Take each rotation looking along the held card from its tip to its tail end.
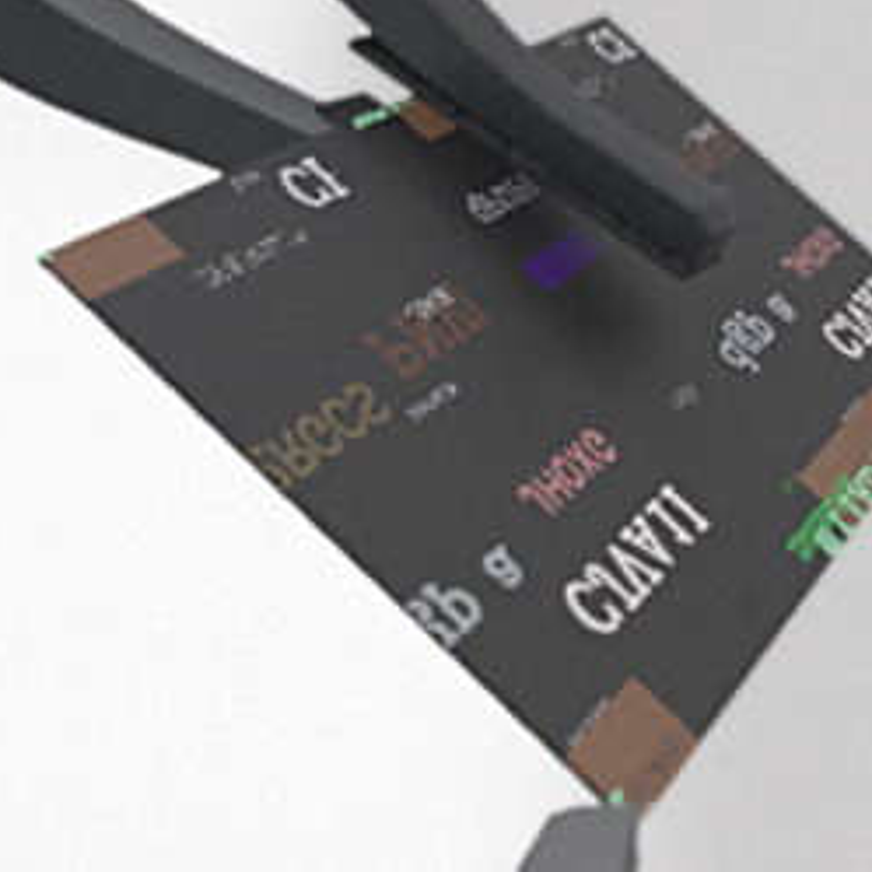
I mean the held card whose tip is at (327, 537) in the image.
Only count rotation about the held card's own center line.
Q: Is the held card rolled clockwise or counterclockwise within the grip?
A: Clockwise
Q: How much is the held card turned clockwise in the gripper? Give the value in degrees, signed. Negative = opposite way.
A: 10
